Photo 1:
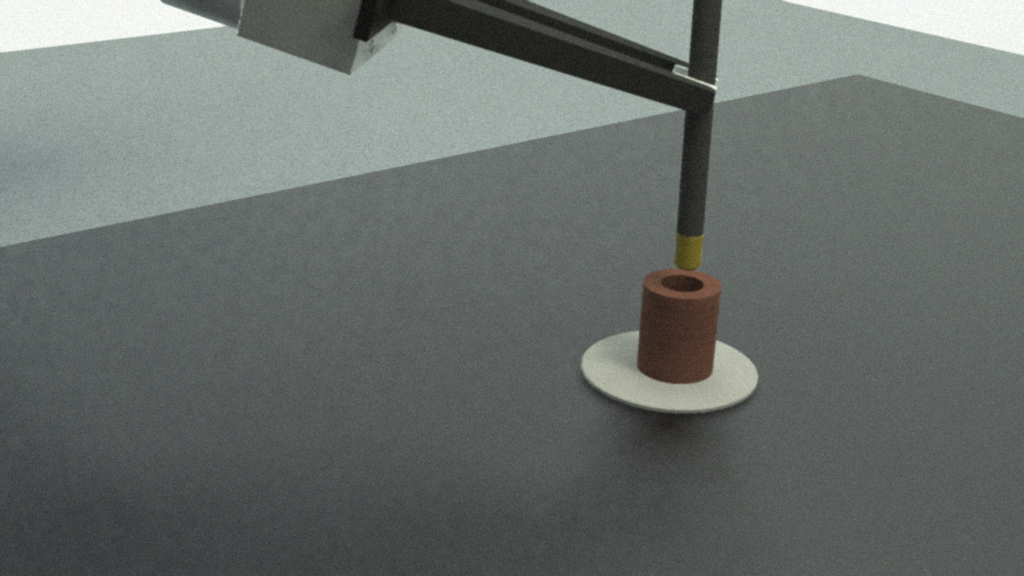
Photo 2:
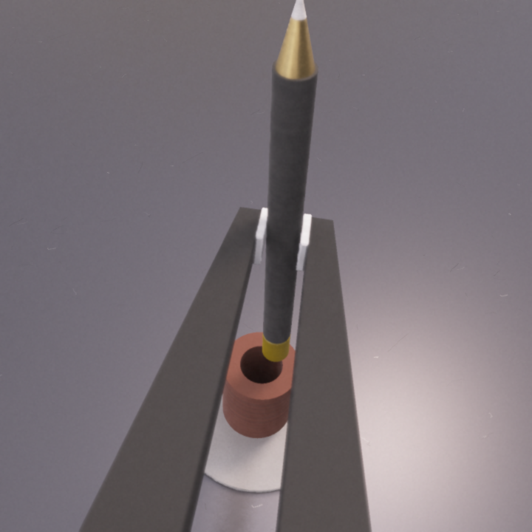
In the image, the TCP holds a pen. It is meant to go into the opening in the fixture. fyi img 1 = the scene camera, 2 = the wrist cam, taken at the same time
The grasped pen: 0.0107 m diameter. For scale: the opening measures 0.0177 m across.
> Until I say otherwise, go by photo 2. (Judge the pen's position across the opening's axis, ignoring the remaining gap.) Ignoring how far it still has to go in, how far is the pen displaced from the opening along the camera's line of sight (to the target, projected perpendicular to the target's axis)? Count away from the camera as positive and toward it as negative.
+1 mm
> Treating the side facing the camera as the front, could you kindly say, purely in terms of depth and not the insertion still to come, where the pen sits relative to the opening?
Behind it
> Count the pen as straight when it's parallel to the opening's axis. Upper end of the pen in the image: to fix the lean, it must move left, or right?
right
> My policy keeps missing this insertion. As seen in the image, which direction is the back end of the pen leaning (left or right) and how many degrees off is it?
Left, 2 degrees
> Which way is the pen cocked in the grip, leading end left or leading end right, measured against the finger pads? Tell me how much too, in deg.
Right, 2°
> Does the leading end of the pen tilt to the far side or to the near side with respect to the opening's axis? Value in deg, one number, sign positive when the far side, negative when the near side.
+1
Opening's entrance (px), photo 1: [682, 283]
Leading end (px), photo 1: [687, 266]
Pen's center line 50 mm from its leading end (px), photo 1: [696, 144]
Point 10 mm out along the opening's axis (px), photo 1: [684, 260]
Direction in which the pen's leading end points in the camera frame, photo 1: [-0.03, 0.93, 0.36]
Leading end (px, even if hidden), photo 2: [275, 351]
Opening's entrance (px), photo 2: [261, 364]
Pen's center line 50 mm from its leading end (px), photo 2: [280, 274]
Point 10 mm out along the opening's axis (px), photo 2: [262, 351]
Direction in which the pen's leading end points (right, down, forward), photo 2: [-0.02, 0.63, 0.78]
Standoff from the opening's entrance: 9 mm
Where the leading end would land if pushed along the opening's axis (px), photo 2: [273, 363]
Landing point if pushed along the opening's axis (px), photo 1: [685, 288]
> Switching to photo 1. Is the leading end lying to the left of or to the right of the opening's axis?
Right
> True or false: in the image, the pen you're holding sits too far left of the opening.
False
